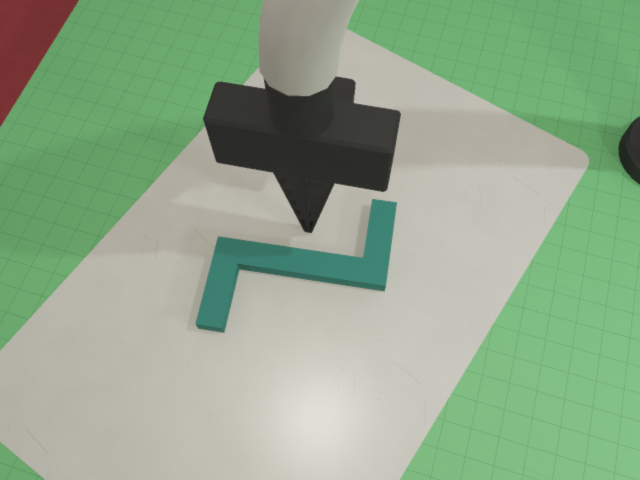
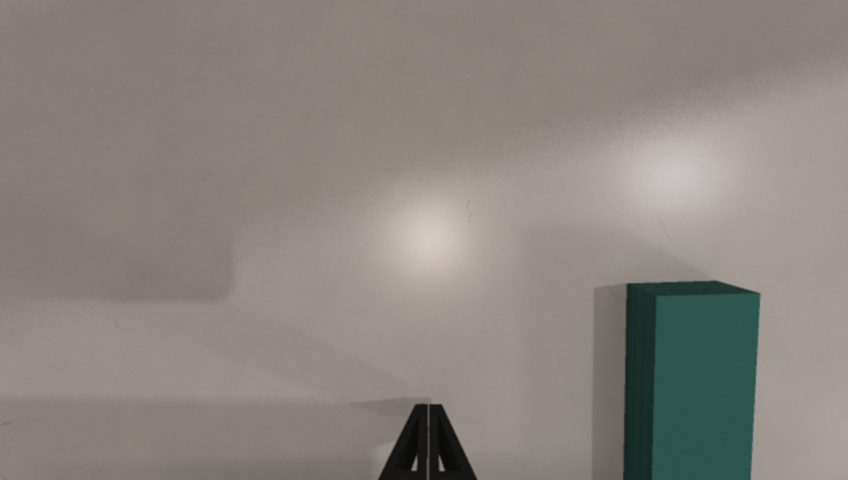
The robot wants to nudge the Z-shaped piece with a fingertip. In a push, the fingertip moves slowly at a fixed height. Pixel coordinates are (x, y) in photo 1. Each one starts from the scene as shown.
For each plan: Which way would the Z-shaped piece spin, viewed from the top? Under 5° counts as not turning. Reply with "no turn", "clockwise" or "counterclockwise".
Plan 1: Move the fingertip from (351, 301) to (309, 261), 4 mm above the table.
counterclockwise
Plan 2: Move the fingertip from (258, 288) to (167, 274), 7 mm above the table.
clockwise
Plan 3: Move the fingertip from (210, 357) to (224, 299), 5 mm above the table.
clockwise
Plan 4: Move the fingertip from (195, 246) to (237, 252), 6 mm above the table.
no turn
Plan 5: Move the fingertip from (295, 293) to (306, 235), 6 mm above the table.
no turn
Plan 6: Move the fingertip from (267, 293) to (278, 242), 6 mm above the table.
clockwise
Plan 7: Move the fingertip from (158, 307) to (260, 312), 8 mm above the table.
counterclockwise
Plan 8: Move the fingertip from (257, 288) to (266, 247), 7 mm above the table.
clockwise
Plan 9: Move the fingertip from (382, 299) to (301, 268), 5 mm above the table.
counterclockwise
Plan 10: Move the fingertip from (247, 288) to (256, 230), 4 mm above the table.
clockwise
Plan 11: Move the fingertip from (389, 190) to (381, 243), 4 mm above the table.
clockwise
